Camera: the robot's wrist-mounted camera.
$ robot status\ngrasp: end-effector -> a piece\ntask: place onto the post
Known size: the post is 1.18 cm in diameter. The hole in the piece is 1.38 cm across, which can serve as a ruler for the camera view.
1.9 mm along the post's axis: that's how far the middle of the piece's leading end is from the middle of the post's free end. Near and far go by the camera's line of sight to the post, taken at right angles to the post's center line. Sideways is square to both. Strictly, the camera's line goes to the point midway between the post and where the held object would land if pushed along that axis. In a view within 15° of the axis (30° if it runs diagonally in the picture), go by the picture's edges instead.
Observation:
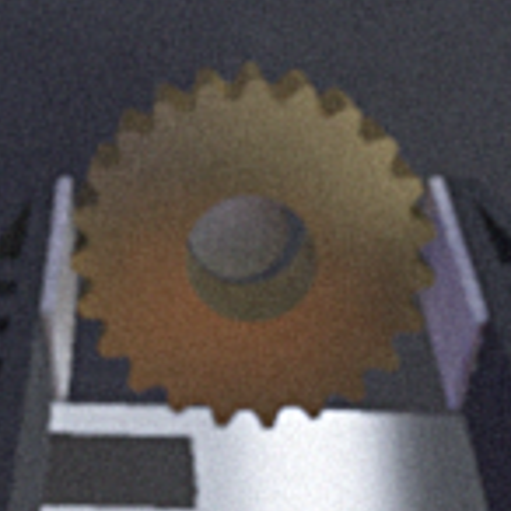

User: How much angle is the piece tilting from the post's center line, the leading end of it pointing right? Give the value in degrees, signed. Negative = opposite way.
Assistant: 5
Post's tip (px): [237, 228]
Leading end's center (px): [243, 227]
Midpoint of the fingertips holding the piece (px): [245, 222]
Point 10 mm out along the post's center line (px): [250, 255]
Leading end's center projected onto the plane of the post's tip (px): [241, 222]
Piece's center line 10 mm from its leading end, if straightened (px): [258, 254]
